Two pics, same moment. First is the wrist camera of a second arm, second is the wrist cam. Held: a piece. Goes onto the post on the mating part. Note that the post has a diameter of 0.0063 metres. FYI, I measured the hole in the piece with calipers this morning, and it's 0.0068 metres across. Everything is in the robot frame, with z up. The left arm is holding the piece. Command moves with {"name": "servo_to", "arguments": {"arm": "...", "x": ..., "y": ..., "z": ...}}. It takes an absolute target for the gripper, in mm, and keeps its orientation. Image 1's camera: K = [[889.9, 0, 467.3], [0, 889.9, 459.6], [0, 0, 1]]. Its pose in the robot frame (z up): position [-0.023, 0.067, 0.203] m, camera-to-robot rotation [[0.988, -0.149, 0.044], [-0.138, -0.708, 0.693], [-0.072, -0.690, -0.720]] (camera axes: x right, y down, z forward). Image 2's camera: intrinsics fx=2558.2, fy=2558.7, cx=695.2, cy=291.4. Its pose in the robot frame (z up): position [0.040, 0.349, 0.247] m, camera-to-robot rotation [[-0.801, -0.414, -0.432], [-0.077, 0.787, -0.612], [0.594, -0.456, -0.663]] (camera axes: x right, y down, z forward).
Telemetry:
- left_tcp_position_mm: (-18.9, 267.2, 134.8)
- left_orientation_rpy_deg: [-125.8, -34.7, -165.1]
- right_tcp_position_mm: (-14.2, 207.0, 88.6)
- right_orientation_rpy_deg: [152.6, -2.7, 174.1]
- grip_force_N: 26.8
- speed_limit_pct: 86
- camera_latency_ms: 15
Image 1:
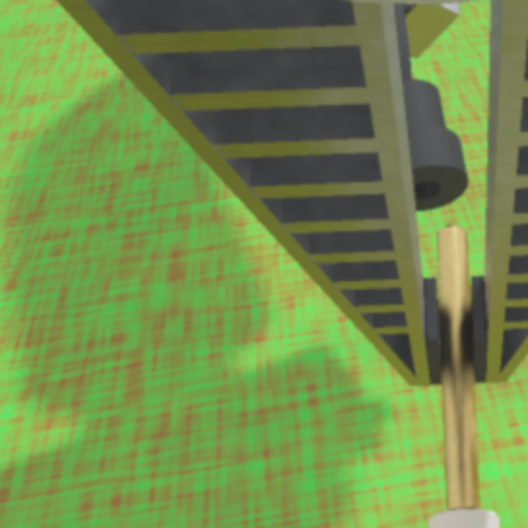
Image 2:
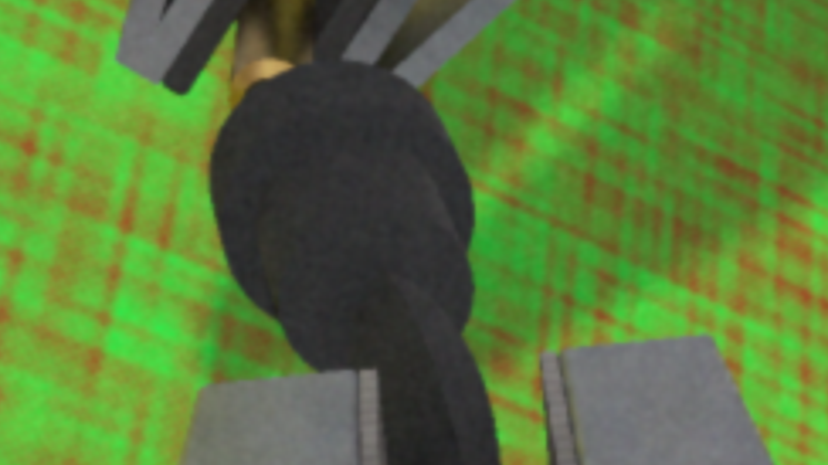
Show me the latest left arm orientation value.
[-125.8, -34.7, -165.1]
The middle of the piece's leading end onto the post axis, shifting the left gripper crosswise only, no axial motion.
{"name": "servo_to", "arguments": {"arm": "left", "x": -14.0, "y": 267.0, "z": 134.0}}
